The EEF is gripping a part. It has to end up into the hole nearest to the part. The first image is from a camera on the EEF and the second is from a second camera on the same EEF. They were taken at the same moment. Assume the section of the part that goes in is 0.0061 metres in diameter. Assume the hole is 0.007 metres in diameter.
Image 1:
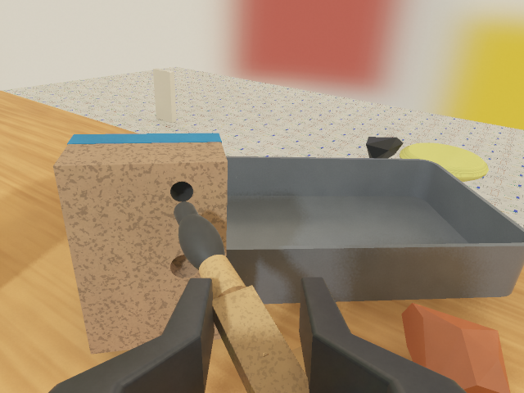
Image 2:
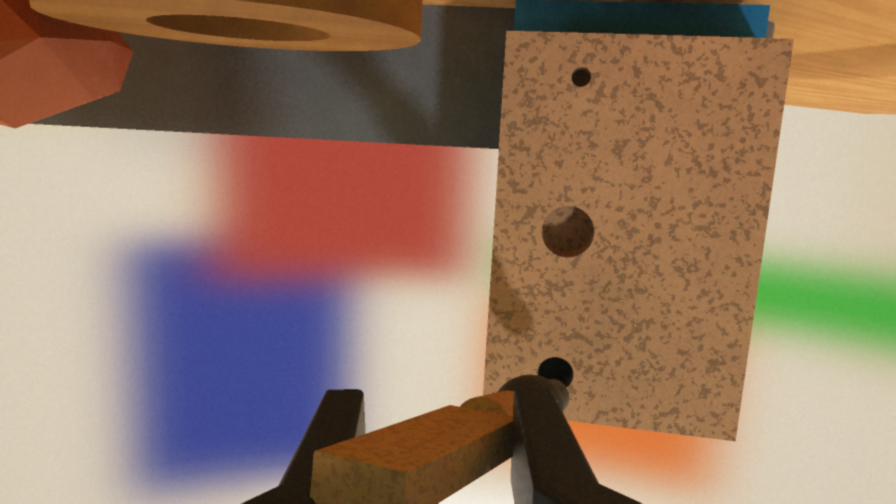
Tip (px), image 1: [182, 208]
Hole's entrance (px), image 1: [181, 191]
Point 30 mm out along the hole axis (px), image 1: [184, 247]
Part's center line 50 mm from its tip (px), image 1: [265, 363]
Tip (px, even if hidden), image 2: [554, 395]
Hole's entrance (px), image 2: [555, 373]
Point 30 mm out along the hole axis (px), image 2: [552, 444]
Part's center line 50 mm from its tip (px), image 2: [423, 456]
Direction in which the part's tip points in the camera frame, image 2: [0.44, 0.06, 0.90]
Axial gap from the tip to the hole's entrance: 10.7 mm
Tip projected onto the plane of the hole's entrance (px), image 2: [555, 374]
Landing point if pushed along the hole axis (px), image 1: [181, 191]

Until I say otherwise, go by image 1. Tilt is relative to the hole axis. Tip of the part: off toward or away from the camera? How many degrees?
Toward, 13°

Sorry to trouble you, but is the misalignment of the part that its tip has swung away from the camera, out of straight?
No

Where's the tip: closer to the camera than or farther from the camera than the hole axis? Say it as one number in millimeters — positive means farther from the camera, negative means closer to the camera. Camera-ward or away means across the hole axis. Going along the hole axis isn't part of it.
0.0

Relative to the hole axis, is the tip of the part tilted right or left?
Left

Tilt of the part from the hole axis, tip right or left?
Left

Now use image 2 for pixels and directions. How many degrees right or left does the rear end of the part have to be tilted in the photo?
16° right.

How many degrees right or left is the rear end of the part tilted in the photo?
16° left.
